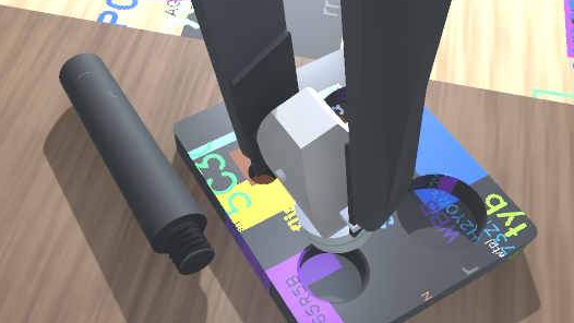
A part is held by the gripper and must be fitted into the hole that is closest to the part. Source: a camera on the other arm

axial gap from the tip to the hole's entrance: 27.4 mm

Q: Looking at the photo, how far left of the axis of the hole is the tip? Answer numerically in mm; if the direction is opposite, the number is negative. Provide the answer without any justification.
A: 2.9

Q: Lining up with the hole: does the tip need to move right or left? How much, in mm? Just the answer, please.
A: right, 2.9 mm
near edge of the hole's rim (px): (324, 299)

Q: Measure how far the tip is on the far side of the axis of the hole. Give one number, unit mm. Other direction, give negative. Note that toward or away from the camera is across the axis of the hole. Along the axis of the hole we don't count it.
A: 4.6

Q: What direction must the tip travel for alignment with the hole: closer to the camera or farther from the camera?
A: closer
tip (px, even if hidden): (339, 220)
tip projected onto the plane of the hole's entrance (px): (329, 257)

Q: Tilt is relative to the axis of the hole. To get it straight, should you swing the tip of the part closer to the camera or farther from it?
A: closer

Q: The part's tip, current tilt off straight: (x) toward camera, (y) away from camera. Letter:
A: y
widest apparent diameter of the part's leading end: 70 px
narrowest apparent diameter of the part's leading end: 62 px

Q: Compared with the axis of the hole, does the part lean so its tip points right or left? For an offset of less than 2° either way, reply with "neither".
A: right
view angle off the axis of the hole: 26°
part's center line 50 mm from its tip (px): (310, 138)
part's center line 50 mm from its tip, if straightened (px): (368, 122)
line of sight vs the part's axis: 26°
